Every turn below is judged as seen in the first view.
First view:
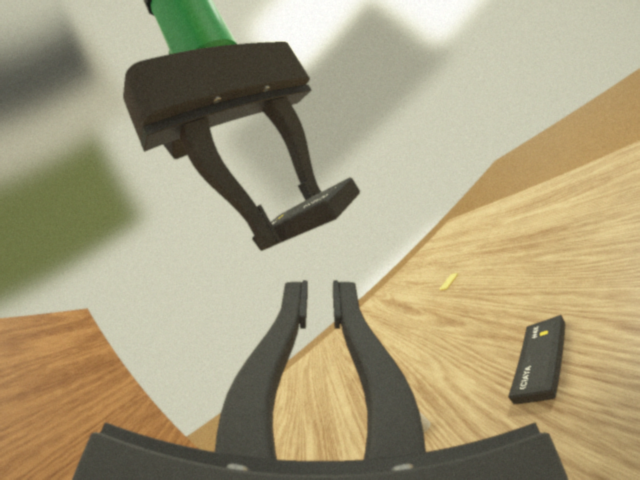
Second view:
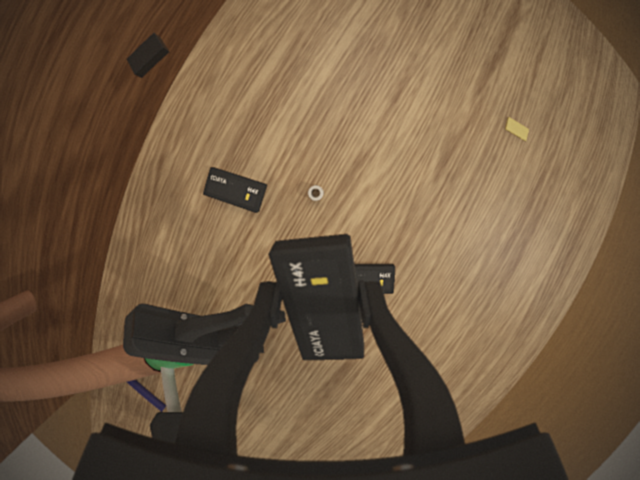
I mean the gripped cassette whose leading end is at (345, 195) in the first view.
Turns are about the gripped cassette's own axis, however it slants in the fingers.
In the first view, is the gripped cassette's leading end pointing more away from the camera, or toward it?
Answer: toward
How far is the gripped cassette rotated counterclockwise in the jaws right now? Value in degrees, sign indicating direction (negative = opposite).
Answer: +6.9
